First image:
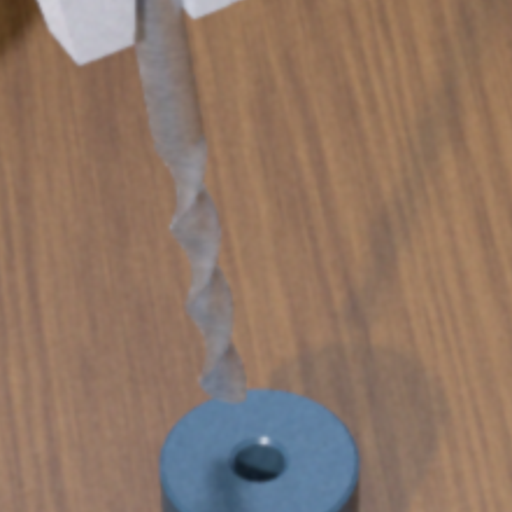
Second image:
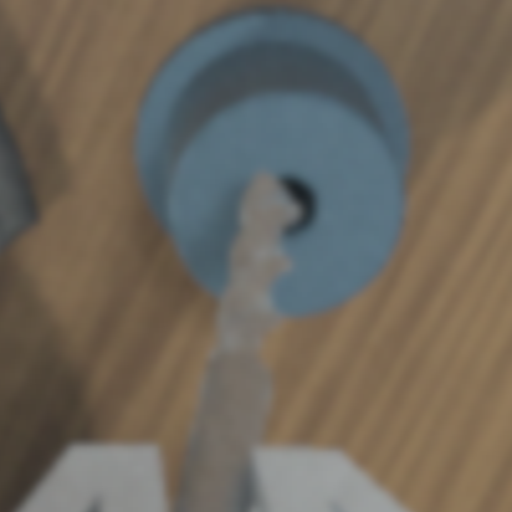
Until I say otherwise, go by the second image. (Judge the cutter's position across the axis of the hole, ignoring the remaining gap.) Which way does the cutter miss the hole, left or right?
left

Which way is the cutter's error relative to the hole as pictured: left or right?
Left

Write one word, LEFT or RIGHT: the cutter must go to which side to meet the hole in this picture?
RIGHT

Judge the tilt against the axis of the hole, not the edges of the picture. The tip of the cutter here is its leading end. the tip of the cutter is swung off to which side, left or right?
right

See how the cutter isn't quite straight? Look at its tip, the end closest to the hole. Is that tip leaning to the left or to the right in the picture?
Right

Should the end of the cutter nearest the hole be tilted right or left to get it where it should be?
left

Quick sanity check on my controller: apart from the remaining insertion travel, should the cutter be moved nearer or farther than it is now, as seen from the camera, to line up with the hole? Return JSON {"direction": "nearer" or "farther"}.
{"direction": "farther"}
